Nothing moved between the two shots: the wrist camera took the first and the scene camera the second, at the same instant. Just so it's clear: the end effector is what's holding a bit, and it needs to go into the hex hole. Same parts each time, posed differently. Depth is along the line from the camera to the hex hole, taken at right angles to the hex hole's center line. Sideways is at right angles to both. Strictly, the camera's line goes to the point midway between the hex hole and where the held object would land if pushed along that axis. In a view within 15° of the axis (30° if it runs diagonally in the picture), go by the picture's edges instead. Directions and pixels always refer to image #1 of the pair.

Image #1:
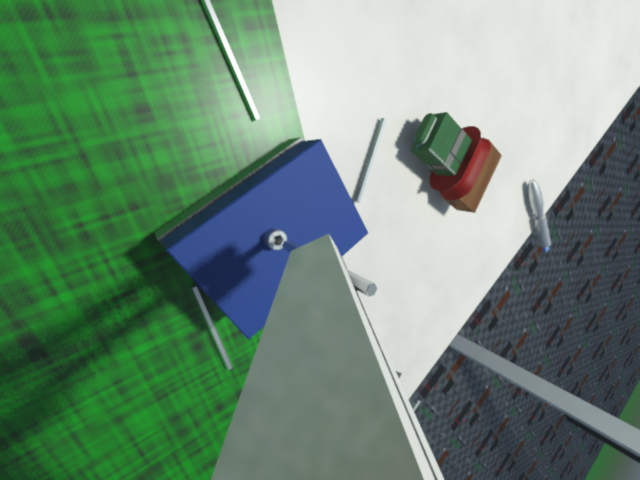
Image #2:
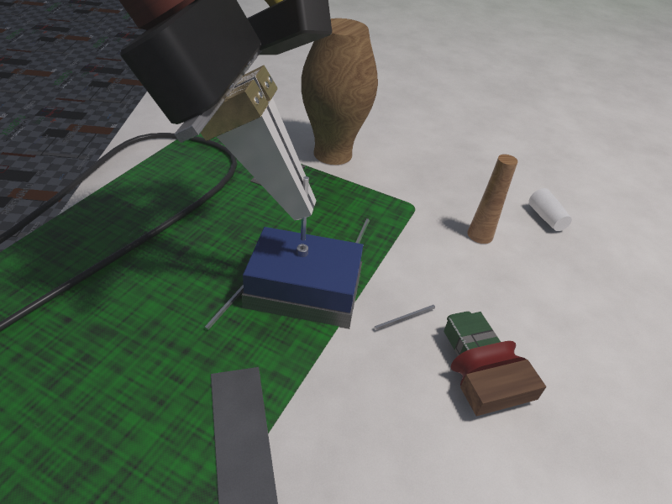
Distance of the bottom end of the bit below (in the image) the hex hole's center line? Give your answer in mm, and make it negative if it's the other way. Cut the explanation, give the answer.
0.0
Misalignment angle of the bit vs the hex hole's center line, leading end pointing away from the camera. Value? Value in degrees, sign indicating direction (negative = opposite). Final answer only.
0
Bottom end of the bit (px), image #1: x=286, y=244

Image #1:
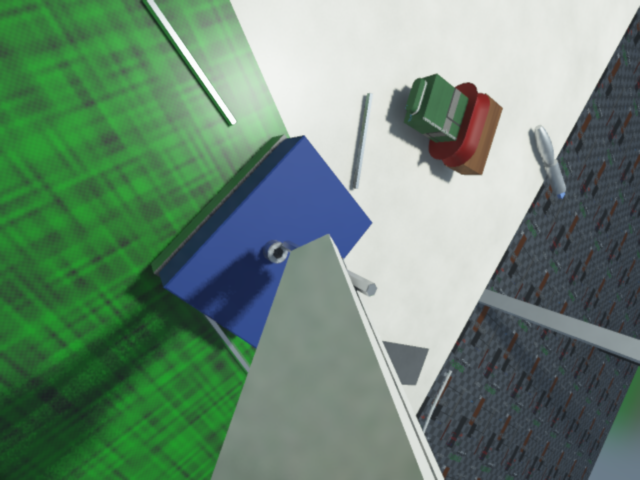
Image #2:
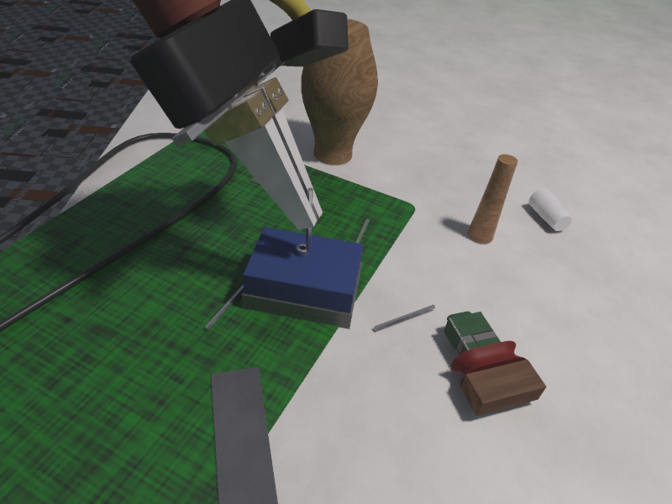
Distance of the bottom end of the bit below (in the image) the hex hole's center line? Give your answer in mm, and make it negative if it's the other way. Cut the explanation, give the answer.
-4.5
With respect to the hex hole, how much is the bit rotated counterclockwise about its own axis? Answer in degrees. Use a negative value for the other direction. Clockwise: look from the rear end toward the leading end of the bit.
-11
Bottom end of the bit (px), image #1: x=286, y=244

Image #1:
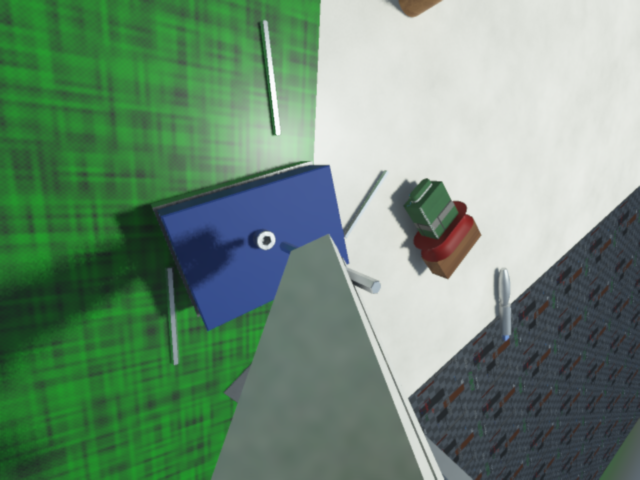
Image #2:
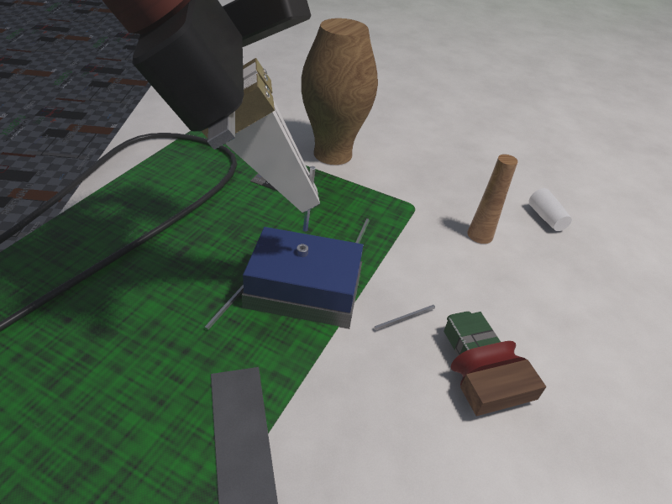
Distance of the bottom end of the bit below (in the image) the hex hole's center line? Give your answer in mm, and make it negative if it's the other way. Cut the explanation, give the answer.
-1.6
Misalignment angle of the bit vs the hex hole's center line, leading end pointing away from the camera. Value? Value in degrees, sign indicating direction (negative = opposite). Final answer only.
-2
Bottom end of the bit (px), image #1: x=283, y=245
